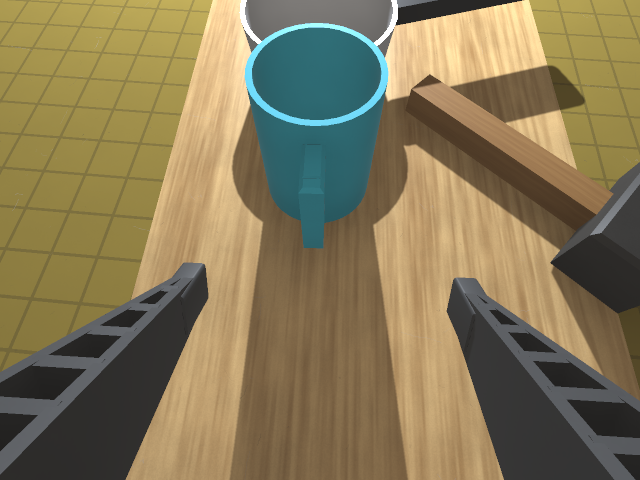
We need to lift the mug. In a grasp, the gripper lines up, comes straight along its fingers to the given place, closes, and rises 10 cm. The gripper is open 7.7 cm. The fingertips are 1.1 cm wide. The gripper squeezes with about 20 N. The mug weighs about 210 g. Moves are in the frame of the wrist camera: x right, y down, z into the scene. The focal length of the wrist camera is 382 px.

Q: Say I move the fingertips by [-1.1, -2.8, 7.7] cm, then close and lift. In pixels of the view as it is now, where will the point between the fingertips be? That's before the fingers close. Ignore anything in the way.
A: [303, 214]

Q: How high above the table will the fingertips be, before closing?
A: 5.7 cm

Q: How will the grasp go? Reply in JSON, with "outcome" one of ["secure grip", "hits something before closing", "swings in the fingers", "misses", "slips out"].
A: {"outcome": "secure grip"}

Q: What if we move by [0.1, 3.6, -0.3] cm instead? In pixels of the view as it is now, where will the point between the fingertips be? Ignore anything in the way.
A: [329, 405]

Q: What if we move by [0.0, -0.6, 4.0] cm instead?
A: [325, 261]

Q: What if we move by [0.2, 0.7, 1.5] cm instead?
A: [333, 302]

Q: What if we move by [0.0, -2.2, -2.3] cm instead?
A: [329, 214]

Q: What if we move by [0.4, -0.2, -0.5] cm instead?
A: [341, 282]

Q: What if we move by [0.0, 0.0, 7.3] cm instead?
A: [324, 270]

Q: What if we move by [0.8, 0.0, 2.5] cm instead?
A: [347, 279]

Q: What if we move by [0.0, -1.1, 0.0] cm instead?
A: [327, 252]
